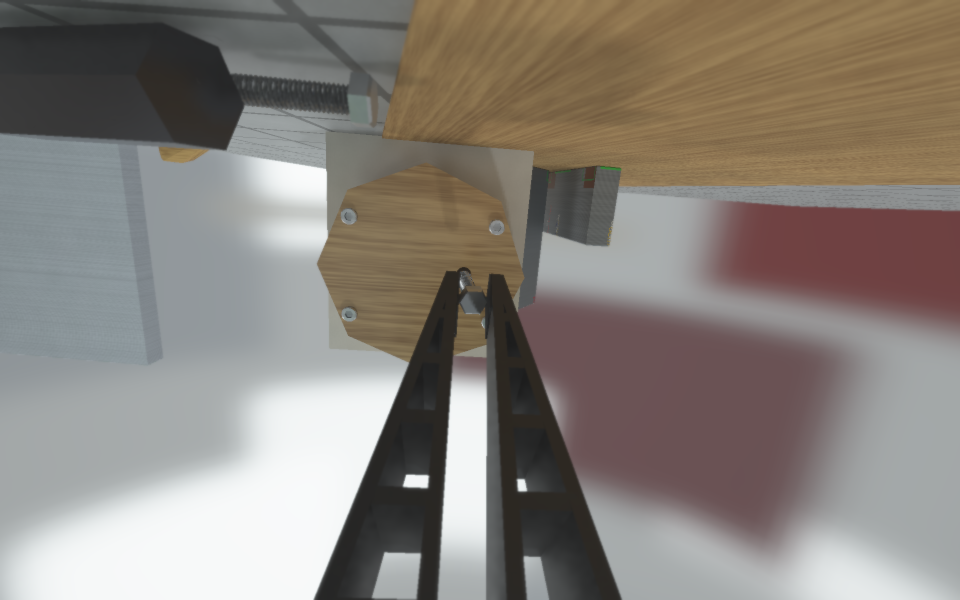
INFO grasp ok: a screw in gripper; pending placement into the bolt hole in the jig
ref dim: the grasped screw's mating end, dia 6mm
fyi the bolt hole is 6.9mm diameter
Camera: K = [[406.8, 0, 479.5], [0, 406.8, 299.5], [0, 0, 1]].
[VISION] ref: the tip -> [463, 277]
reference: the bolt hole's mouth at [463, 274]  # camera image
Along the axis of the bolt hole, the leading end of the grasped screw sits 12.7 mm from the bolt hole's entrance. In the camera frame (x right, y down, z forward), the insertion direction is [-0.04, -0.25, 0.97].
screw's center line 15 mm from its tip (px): [468, 289]
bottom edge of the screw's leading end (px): [463, 284]
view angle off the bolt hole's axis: 11°
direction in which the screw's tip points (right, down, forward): [-0.16, -0.37, 0.92]
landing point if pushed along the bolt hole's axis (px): [463, 271]
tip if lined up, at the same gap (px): [463, 280]
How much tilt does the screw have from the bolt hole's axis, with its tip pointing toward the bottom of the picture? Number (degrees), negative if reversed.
-7
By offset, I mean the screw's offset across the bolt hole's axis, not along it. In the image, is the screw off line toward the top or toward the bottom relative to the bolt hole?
Toward the top
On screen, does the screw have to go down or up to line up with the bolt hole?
Down
